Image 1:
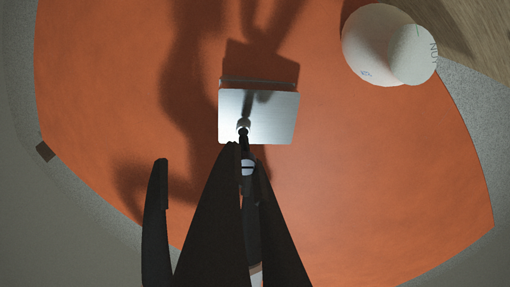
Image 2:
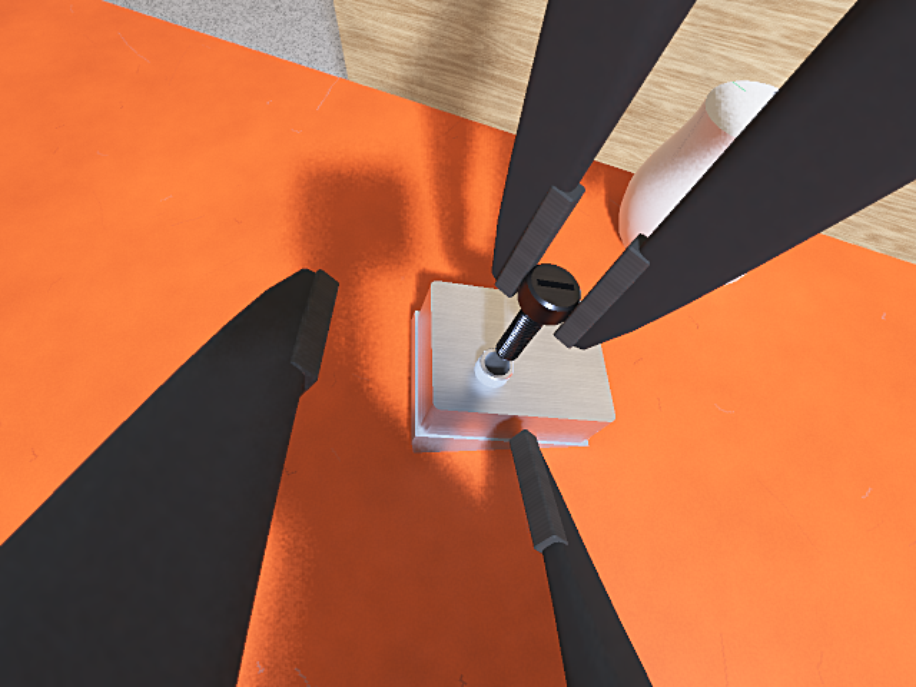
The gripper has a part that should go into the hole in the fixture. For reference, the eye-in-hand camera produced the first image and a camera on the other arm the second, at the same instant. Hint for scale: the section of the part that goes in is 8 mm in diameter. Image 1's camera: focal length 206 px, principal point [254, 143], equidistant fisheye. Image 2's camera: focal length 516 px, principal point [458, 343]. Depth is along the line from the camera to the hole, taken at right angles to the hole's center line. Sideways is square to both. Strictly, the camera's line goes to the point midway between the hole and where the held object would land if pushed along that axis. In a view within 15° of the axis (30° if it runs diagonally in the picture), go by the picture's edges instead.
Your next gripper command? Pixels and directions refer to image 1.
It's lined up and straight, so push it straight in.
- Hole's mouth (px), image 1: [243, 132]
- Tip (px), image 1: [243, 138]
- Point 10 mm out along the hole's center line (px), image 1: [243, 138]
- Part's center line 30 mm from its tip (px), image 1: [245, 162]
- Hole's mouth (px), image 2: [497, 363]
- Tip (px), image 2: [506, 351]
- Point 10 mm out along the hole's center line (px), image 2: [508, 348]
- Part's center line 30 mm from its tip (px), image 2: [546, 297]
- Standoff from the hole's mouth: 9 mm
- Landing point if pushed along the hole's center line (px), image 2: [497, 363]
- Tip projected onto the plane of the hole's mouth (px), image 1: [243, 132]
